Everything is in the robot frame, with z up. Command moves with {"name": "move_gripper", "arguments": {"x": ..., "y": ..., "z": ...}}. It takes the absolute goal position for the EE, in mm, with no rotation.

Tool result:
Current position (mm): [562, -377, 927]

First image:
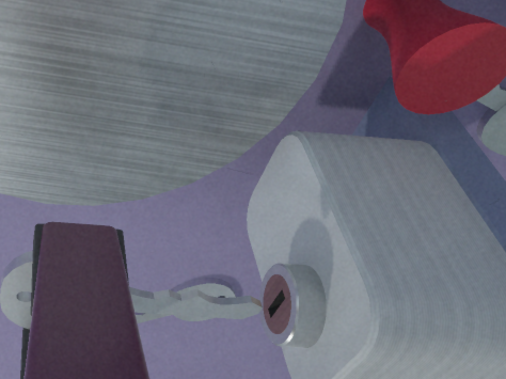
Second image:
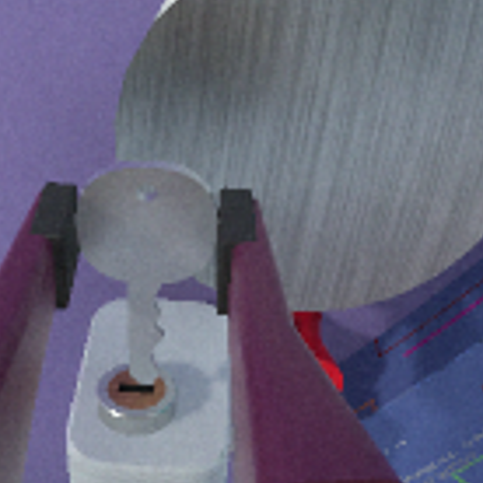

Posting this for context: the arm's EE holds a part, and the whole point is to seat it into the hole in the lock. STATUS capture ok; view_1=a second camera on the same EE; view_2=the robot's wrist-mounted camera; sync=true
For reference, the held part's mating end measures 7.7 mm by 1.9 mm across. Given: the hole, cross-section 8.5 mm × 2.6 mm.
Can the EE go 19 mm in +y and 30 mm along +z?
{"name": "move_gripper", "arguments": {"x": 562, "y": -358, "z": 957}}
